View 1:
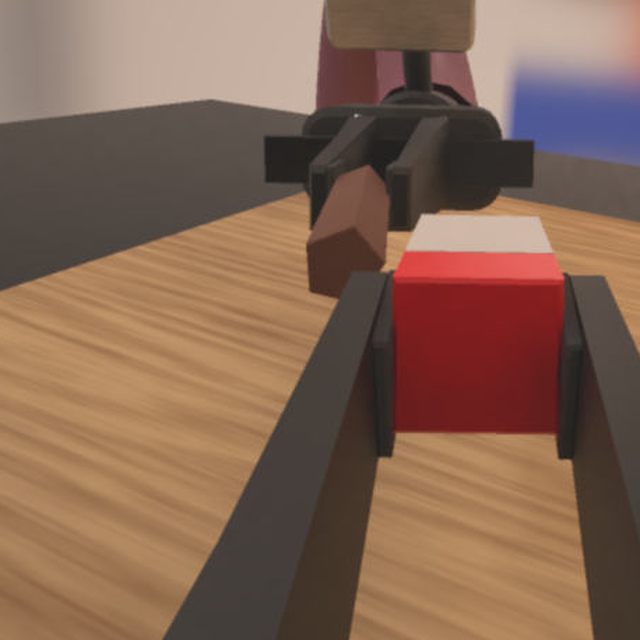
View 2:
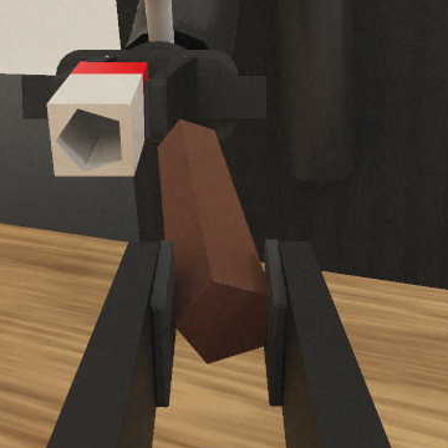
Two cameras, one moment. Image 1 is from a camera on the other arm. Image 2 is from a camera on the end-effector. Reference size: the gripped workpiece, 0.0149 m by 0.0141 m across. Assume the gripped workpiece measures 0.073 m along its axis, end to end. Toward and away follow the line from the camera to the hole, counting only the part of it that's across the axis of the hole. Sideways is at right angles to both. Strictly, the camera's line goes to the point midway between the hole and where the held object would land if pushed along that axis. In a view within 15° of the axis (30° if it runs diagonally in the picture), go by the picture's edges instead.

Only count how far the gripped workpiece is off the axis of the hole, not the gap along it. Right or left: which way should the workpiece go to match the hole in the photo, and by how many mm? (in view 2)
Left, 23.8 mm
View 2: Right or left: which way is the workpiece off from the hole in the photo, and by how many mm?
Right, 23.8 mm
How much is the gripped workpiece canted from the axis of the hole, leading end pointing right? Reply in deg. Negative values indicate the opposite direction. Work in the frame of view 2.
-6
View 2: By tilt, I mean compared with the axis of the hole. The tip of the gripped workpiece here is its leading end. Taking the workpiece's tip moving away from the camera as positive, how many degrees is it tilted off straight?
4°
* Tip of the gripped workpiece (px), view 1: [342, 266]
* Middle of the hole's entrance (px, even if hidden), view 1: [479, 270]
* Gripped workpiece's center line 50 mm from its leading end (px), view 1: [357, 207]
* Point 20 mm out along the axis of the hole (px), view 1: [479, 244]
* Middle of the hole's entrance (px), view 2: [91, 140]
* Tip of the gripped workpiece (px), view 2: [188, 146]
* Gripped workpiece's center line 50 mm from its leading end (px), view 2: [209, 244]
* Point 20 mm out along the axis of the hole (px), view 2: [74, 174]
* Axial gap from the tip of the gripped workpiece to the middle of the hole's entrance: 2.7 mm
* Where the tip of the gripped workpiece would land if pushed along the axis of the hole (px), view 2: [189, 142]
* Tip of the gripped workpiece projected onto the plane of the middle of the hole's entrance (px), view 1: [339, 270]
